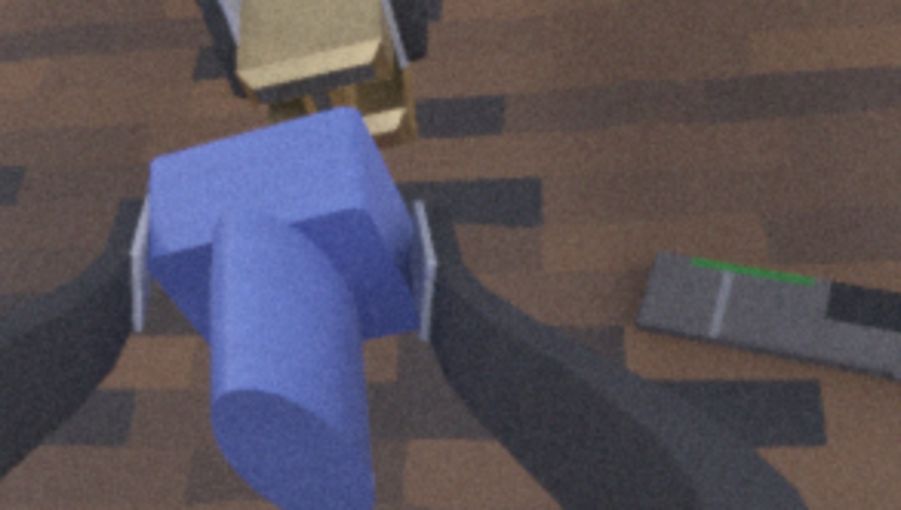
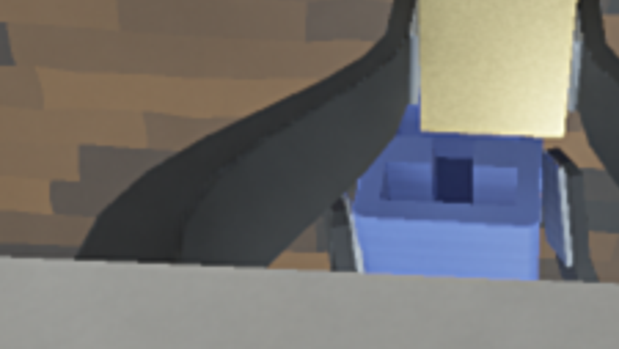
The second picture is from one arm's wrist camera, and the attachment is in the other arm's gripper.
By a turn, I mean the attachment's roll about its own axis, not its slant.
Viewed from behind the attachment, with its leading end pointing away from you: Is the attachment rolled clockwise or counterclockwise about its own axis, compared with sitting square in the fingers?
counterclockwise
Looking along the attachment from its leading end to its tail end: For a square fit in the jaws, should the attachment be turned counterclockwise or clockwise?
counterclockwise
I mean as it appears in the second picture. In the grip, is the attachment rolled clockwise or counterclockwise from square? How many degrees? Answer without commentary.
clockwise, 21°
